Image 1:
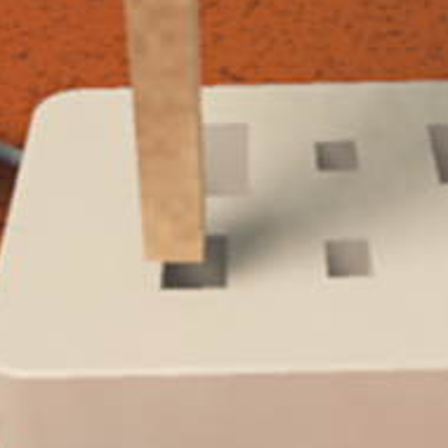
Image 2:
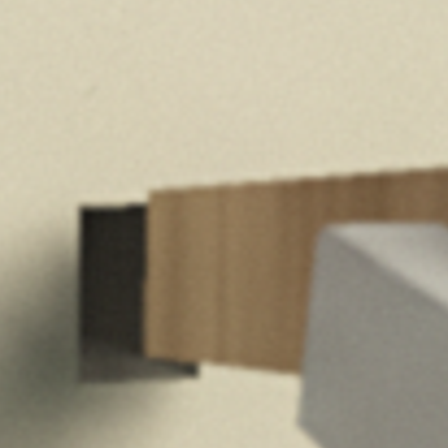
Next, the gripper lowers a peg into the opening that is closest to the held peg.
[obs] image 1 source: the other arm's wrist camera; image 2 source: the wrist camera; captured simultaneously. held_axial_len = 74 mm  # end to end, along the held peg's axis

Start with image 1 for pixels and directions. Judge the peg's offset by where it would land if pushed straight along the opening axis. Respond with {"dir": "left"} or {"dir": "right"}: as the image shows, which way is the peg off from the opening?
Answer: {"dir": "left"}
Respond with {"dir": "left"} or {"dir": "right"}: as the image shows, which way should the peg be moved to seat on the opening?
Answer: {"dir": "right"}
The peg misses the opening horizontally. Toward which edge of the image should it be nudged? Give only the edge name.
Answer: right
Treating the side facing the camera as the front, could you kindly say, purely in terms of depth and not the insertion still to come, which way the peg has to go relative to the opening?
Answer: Toward the back
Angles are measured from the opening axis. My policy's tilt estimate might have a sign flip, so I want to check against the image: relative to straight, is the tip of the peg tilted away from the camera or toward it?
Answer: The tip is tilted away from the camera.
